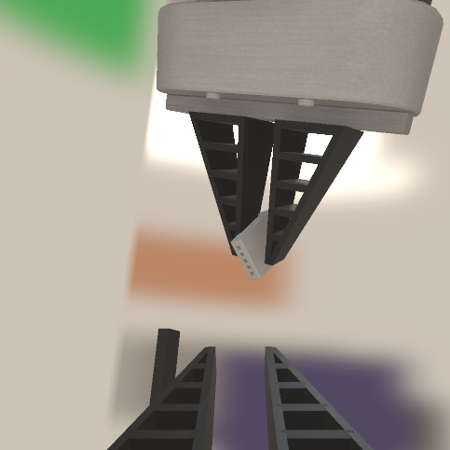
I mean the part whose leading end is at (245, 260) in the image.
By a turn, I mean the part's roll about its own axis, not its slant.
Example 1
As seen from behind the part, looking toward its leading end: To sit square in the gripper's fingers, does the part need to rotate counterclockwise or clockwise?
Counterclockwise
